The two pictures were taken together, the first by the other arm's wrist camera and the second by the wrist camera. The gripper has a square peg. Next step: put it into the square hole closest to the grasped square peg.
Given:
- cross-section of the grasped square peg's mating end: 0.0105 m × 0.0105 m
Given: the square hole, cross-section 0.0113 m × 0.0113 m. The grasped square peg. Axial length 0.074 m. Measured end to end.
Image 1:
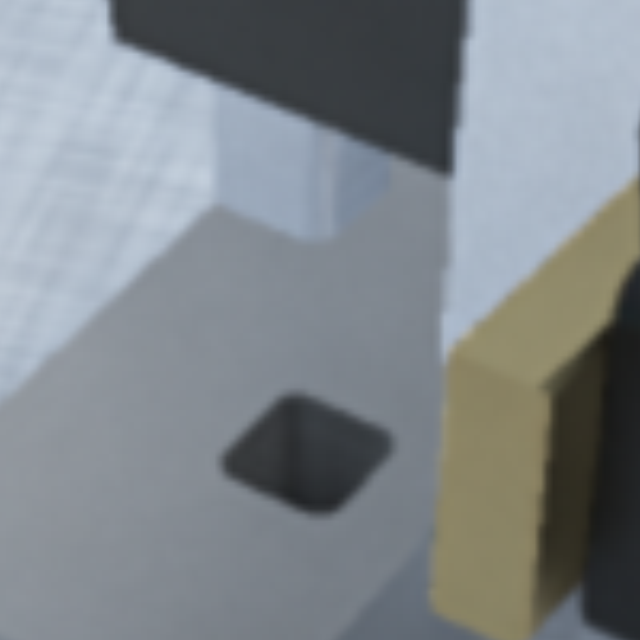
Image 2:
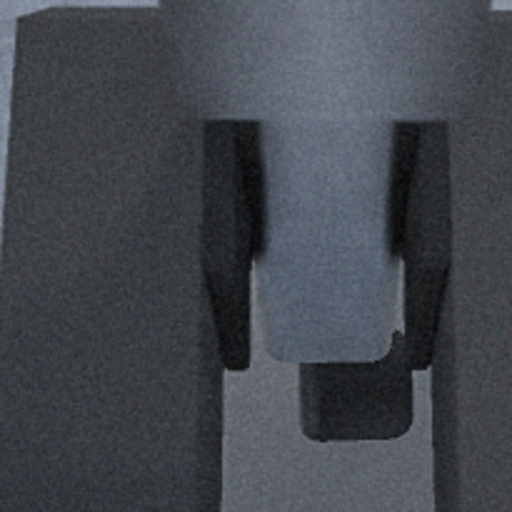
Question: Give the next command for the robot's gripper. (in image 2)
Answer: Tilt the square peg's back end 5° left, pivoting on its lower end. Then push it straight in.
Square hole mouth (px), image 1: [307, 453]
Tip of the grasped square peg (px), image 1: [301, 188]
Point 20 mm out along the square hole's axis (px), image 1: [302, 263]
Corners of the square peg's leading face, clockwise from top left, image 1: [201, 197], [283, 132], [400, 180], [321, 247]
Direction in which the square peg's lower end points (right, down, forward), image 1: [-0.06, 0.80, 0.60]
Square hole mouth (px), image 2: [355, 384]
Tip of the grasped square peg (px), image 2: [327, 301]
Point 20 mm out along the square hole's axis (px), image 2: [337, 325]
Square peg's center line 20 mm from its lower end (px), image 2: [327, 213]
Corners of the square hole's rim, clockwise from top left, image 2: [298, 332], [411, 327], [414, 438], [298, 442]
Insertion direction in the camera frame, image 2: [0.02, 0.34, 0.94]
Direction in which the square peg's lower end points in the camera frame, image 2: [-0.08, 0.35, 0.93]
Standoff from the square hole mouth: 27.4 mm
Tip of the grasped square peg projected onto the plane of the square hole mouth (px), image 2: [354, 386]
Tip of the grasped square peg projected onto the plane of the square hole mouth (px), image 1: [308, 455]
